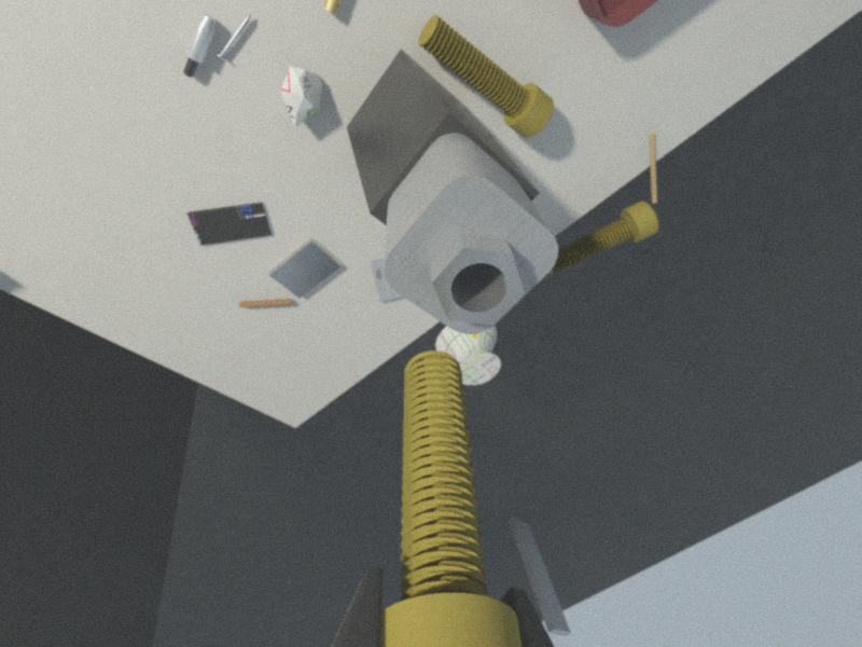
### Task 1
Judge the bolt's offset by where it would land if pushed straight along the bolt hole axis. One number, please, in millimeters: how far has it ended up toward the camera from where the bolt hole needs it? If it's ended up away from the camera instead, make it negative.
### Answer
-17.0 mm

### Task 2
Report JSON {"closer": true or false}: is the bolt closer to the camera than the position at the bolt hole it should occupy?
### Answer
{"closer": false}

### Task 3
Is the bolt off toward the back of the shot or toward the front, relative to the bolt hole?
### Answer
Toward the back

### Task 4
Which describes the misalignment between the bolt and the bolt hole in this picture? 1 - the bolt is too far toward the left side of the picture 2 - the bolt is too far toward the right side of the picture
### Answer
1

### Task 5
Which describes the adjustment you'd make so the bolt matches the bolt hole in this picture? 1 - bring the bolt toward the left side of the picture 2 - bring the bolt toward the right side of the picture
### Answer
2

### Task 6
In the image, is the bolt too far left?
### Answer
Yes

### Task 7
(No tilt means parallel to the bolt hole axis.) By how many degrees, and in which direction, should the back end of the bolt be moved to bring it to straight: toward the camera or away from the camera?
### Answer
4°, toward the camera

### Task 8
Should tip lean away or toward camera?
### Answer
away

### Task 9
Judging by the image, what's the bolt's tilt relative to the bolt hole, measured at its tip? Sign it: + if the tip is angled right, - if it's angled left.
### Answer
2°

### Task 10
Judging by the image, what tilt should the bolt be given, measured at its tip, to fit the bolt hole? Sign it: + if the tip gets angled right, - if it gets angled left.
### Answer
-2°
